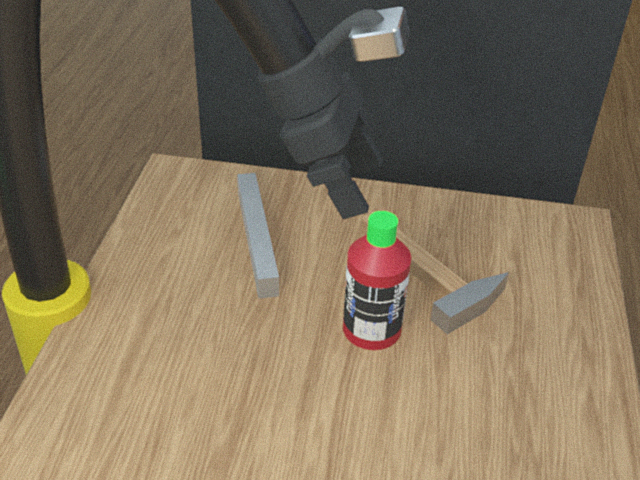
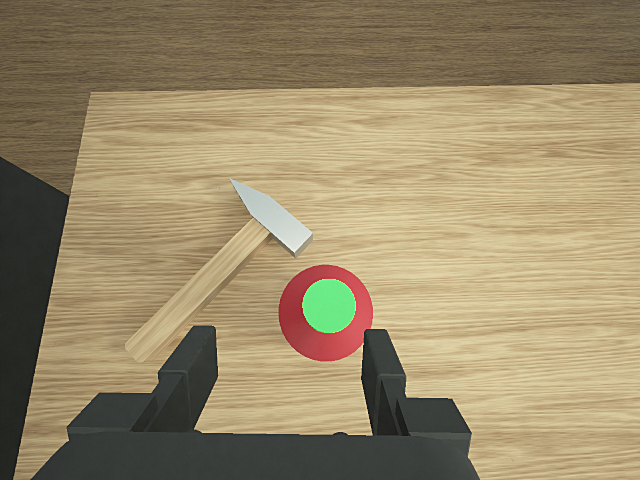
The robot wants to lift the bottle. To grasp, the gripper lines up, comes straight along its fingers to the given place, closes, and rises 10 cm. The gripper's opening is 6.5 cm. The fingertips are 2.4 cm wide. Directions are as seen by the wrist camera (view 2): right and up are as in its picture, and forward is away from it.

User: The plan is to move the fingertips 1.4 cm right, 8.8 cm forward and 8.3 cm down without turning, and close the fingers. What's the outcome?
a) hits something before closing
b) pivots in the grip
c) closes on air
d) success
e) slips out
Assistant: c

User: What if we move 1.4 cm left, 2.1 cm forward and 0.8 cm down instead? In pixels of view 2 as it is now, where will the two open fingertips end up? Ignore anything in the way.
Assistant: (203, 353) and (329, 355)

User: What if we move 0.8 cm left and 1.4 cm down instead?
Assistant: (198, 384) and (343, 387)

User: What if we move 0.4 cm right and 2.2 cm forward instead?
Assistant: (239, 337) and (365, 339)
